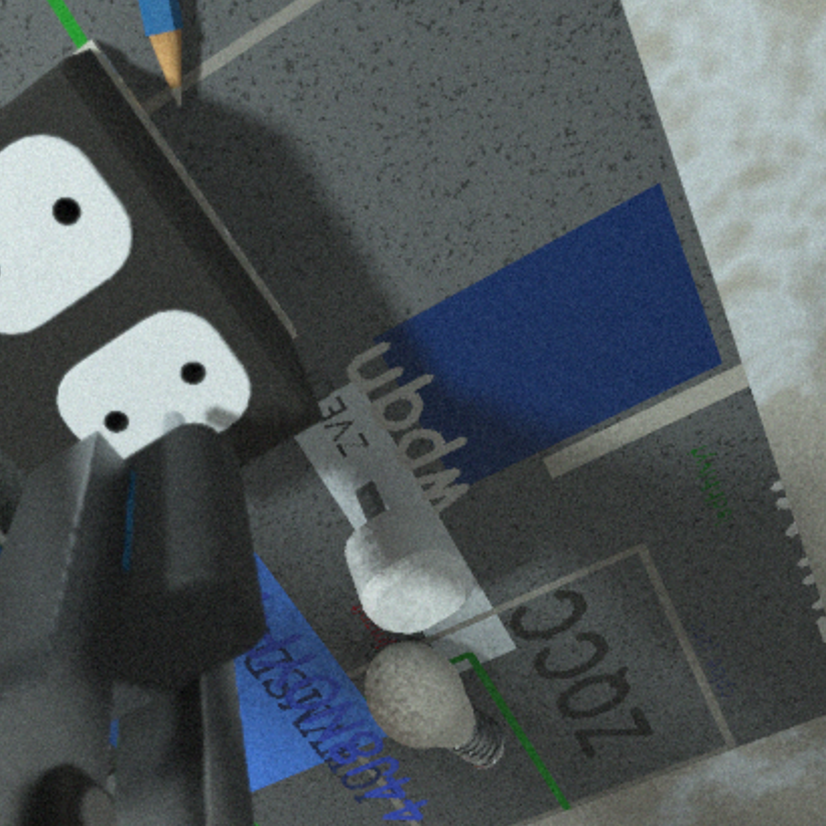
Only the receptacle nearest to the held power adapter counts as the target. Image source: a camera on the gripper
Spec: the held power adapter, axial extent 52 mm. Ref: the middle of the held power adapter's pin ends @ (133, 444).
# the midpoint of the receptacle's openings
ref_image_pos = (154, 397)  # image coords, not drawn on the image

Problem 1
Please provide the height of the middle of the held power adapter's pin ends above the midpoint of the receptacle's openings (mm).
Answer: 8

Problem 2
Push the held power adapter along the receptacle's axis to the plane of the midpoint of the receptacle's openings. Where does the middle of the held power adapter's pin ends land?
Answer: (135, 422)

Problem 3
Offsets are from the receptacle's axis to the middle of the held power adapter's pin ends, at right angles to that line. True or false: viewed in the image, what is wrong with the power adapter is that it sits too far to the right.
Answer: False

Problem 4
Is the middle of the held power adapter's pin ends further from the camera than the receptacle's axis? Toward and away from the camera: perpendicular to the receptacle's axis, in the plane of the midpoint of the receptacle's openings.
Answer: yes

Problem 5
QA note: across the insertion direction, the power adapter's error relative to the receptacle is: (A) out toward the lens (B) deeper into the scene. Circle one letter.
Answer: B

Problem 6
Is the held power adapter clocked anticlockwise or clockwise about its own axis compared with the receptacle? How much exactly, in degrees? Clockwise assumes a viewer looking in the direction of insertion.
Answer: 0°

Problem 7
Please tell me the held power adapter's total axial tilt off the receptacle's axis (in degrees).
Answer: 0
